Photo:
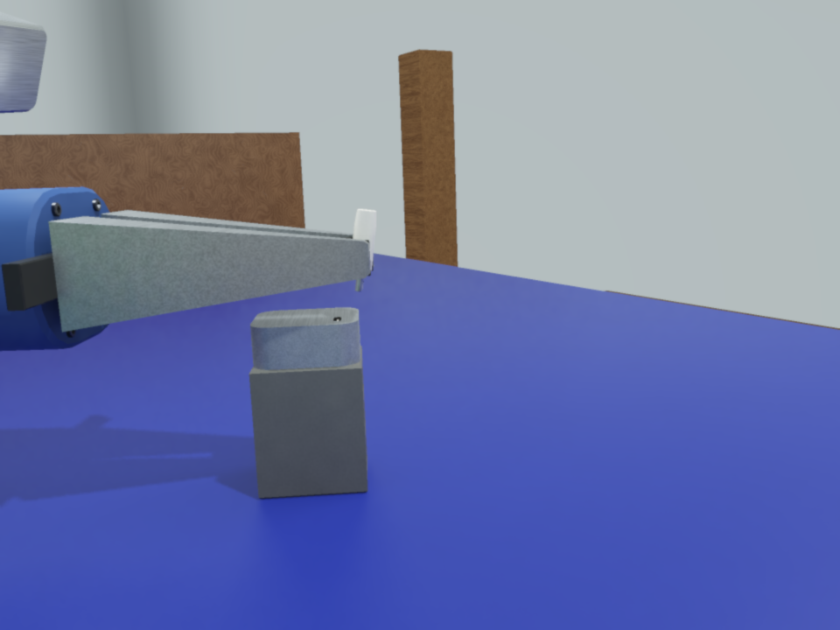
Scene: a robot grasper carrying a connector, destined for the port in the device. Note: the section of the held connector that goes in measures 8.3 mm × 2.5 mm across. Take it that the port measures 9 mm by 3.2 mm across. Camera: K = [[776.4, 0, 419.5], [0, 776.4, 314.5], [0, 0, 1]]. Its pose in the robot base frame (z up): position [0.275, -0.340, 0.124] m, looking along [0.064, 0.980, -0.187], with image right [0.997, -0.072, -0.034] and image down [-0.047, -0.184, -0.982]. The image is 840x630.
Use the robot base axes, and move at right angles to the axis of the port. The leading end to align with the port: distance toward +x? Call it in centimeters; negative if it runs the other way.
-0.88

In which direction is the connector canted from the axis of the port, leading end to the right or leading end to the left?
Left

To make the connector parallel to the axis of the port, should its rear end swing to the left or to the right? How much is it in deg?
8 degrees left

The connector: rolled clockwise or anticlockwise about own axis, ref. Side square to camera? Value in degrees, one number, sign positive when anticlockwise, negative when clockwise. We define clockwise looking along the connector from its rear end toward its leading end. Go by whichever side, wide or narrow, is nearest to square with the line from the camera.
-4

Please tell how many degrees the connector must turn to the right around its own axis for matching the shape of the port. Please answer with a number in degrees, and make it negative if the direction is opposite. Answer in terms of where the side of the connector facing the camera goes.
5

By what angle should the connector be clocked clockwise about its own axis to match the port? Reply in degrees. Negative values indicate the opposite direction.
-5

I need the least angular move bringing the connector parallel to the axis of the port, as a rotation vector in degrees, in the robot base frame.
[1, -8, 0]

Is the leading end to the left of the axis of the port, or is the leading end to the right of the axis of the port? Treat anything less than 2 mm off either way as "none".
Right

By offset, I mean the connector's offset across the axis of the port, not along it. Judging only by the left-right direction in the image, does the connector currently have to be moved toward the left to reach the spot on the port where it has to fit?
Yes

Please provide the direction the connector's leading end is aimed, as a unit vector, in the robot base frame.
[-0.15, -0.01, -0.99]

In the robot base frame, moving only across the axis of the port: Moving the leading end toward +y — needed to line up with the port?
Yes

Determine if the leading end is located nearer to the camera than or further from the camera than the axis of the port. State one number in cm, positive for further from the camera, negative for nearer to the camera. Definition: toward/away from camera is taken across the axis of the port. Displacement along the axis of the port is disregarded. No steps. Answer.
-0.35

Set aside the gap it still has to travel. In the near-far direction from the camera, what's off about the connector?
It's too near the camera.

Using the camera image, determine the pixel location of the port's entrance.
(337, 319)

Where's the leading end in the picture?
(358, 290)

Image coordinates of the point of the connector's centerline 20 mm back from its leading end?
(364, 237)

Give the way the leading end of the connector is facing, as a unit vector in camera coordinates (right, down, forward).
[-0.11, 0.98, 0.16]

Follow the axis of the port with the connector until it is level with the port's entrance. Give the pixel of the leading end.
(360, 319)

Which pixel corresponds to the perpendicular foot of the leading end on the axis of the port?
(335, 290)

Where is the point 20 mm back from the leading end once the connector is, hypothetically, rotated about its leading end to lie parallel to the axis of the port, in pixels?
(356, 237)
